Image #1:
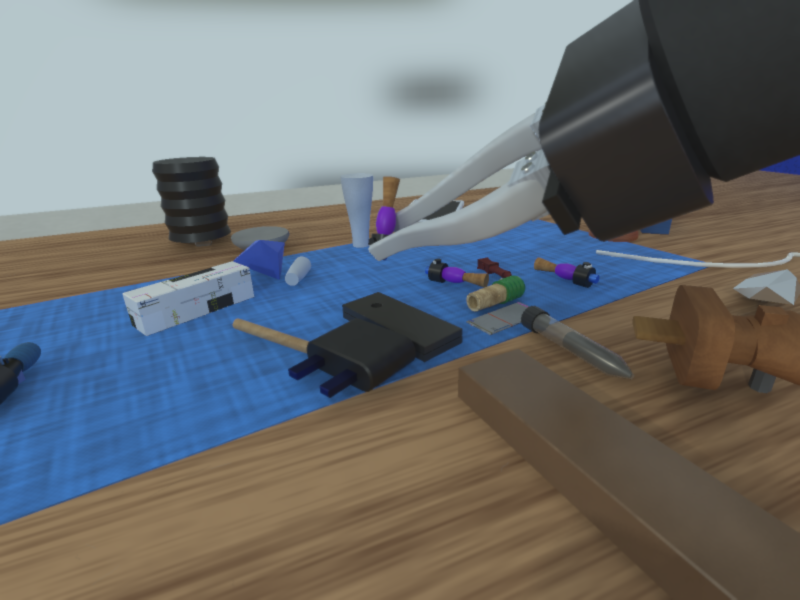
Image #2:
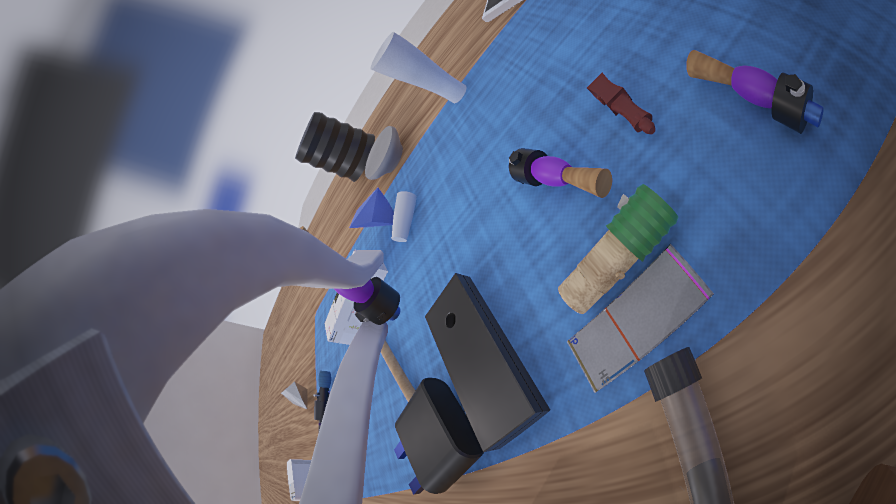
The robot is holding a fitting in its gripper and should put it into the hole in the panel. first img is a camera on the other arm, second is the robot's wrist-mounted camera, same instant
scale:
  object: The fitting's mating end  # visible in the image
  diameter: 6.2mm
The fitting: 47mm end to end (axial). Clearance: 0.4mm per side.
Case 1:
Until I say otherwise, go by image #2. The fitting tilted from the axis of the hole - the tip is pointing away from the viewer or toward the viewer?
Away
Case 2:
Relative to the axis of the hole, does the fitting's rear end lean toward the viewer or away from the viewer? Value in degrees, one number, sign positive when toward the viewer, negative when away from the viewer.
+7
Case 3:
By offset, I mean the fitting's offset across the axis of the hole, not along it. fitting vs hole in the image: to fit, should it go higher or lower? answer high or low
high
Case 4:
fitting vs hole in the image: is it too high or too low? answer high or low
low
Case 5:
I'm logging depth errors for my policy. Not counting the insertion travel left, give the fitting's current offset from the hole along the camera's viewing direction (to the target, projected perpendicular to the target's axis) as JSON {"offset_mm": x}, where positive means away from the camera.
{"offset_mm": -4.4}
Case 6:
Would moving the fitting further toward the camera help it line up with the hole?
No
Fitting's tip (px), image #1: (381, 259)
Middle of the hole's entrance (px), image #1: (376, 305)
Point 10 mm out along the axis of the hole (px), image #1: (375, 290)
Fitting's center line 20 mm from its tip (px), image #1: (385, 225)
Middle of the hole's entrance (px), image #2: (450, 320)
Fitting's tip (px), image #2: (394, 313)
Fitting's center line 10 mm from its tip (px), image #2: (375, 300)
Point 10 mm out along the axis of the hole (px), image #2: (431, 317)
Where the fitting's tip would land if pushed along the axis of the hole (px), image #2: (456, 324)
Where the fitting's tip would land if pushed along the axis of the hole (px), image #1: (383, 306)
